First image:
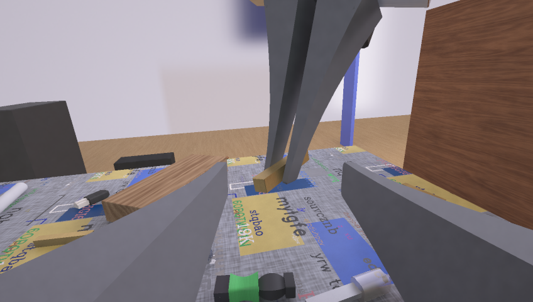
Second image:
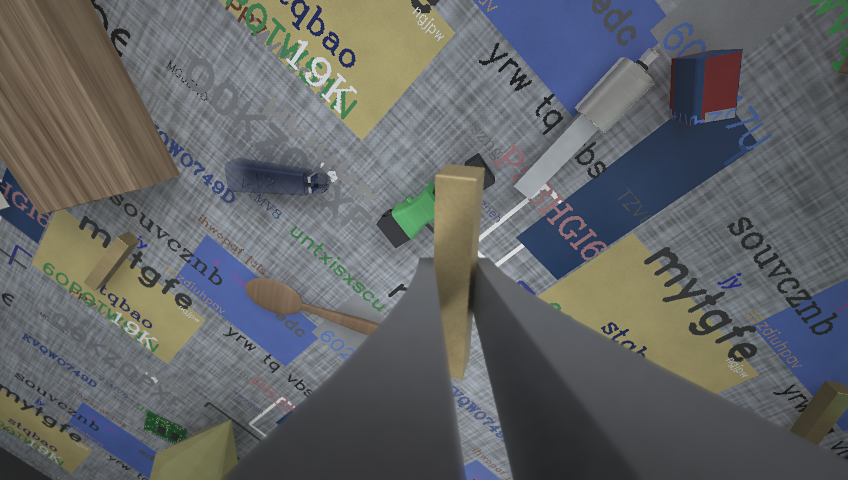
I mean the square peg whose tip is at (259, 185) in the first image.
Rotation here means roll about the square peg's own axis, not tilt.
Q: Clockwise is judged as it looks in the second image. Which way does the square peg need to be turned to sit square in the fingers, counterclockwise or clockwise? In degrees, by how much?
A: counterclockwise, 19°
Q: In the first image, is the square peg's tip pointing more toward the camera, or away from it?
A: toward
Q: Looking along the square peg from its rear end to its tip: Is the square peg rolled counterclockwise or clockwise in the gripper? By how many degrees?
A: clockwise, 19°
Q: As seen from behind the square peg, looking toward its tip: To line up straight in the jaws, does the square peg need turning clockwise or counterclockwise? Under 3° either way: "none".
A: counterclockwise
